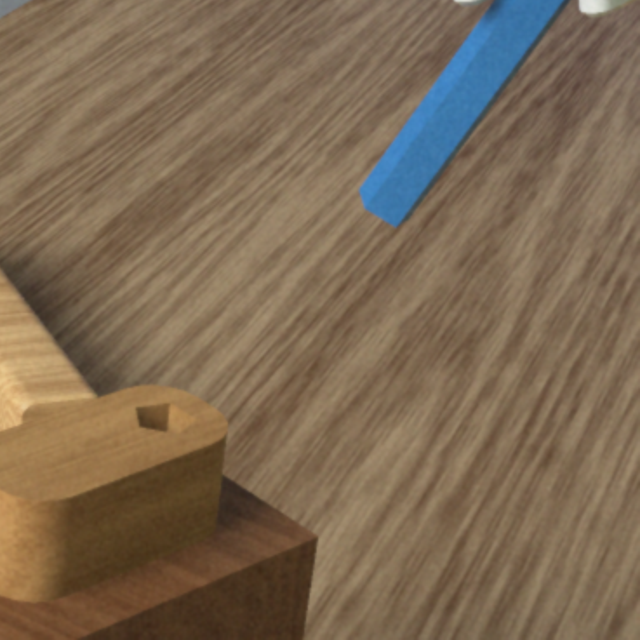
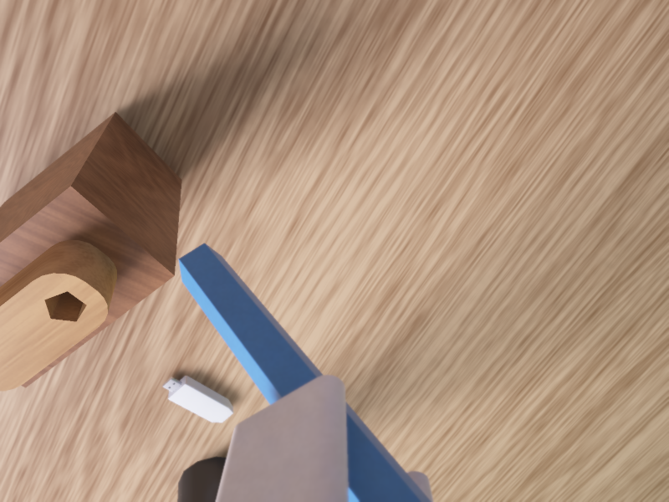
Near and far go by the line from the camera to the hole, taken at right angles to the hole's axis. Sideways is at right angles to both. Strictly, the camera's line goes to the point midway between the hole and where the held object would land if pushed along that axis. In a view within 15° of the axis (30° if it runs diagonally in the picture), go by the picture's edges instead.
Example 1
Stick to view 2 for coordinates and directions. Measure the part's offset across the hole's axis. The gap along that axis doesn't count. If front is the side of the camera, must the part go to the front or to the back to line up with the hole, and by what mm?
To the back, 36.6 mm.
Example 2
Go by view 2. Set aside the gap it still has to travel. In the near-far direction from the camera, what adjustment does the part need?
Move it farther from the camera.
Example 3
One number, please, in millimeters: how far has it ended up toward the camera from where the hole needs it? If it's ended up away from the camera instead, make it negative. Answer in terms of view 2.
+36.6 mm
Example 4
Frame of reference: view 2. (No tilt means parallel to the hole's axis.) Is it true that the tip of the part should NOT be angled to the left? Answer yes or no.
yes
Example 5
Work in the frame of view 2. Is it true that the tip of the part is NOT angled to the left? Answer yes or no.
no
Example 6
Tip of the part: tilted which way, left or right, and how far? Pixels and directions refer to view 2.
25° to the left
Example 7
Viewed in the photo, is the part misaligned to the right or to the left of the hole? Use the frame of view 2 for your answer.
Right
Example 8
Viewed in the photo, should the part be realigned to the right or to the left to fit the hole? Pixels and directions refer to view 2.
Left
